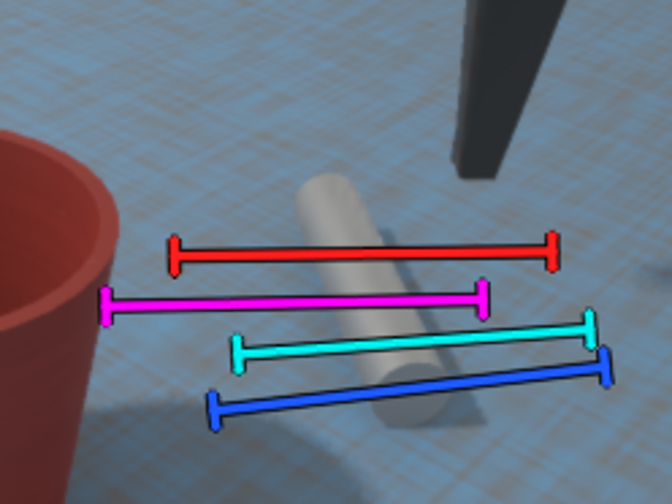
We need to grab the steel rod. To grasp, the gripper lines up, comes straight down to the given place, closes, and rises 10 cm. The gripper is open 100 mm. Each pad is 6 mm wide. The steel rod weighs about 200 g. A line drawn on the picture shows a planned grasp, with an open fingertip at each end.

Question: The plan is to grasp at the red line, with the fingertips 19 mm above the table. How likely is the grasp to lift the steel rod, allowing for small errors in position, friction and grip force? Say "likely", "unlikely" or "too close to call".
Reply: unlikely
